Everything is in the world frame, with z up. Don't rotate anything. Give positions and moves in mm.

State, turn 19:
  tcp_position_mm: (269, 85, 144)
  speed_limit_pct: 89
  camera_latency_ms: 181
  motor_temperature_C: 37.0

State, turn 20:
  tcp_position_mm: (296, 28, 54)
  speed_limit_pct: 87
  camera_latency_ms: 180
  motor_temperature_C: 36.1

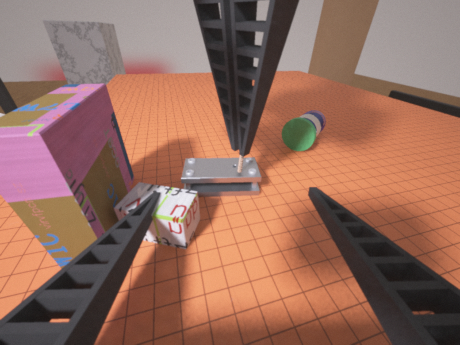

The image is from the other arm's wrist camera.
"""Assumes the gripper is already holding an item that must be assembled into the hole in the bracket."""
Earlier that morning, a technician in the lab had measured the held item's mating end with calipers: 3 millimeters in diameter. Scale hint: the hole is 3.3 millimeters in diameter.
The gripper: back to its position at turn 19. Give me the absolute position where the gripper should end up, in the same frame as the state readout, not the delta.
(269, 85, 144)
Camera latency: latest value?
180 ms
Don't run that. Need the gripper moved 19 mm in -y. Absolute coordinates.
(296, 9, 54)
